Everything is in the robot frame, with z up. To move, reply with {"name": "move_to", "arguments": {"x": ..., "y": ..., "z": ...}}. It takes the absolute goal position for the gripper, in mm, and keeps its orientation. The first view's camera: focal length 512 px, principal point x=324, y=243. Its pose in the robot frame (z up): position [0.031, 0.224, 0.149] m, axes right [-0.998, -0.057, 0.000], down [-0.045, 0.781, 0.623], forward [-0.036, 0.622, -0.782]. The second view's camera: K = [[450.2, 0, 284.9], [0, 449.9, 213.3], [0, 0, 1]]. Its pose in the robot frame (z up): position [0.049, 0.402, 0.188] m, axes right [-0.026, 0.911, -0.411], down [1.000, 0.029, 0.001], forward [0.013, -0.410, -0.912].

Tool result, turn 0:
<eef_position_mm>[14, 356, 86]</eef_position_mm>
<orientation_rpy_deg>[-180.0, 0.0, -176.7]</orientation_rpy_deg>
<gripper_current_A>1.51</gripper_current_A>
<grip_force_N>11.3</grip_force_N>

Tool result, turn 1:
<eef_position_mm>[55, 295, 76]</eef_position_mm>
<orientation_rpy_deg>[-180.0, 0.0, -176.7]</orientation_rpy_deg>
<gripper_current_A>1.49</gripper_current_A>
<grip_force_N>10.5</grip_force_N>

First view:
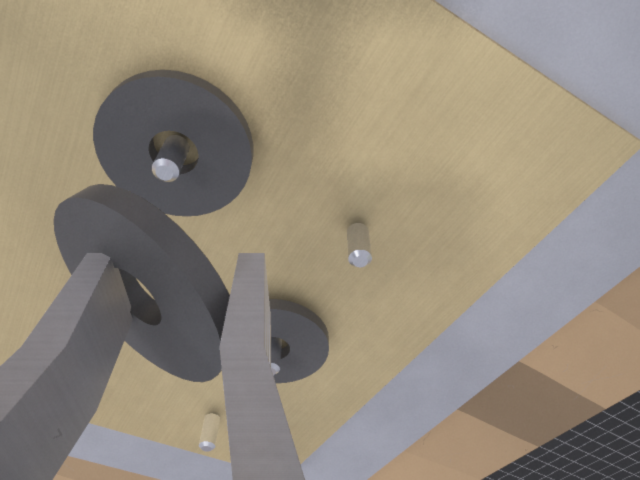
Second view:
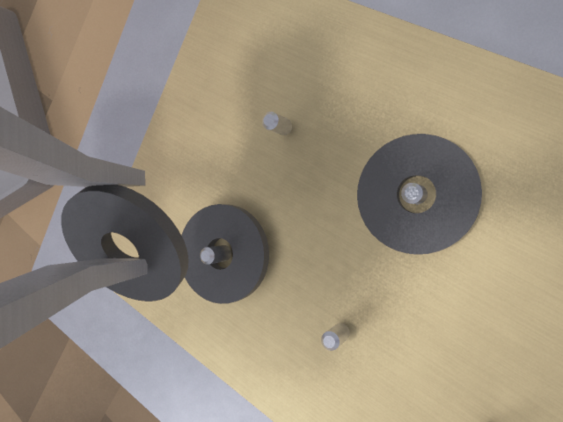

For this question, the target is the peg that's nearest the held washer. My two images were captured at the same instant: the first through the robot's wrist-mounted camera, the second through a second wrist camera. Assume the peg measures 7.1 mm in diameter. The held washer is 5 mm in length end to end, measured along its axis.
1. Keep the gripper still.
{"name": "move_to", "arguments": {"x": 55, "y": 295, "z": 76}}
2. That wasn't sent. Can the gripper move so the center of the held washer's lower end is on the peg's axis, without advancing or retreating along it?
{"name": "move_to", "arguments": {"x": 64, "y": 296, "z": 76}}
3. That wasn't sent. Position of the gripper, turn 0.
[14, 356, 86]
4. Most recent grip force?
10.5 N
